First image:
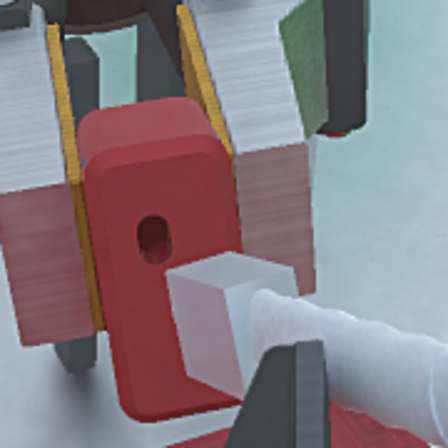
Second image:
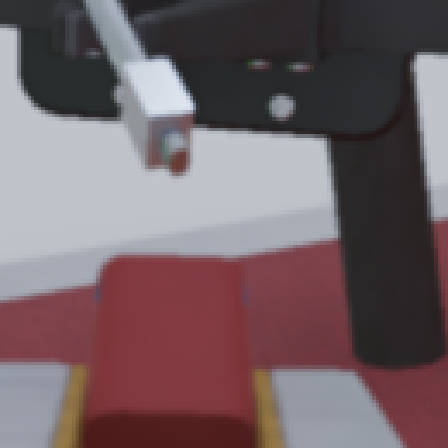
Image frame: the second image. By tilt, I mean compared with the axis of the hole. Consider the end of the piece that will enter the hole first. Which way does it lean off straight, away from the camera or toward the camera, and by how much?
Away from the camera, 6°
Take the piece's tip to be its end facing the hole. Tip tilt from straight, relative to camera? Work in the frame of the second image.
6° away from the camera.
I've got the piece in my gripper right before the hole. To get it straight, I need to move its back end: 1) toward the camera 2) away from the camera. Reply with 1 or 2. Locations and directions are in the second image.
2
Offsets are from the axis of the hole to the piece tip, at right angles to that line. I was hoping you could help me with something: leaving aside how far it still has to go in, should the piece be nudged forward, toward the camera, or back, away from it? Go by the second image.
back
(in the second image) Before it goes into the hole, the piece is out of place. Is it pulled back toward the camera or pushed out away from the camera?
Pulled back
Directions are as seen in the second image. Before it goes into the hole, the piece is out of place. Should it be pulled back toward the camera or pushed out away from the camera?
Pushed out
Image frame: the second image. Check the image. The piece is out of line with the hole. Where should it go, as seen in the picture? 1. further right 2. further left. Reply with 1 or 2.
1
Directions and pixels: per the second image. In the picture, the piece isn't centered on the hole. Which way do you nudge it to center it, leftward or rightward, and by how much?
Rightward, 0.7 mm
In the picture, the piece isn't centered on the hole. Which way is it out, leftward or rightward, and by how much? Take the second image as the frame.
Leftward, 0.7 mm
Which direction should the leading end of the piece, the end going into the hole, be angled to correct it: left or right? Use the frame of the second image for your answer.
left
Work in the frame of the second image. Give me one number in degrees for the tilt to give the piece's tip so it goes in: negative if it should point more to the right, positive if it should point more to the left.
+18°
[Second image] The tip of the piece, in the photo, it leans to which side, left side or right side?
right
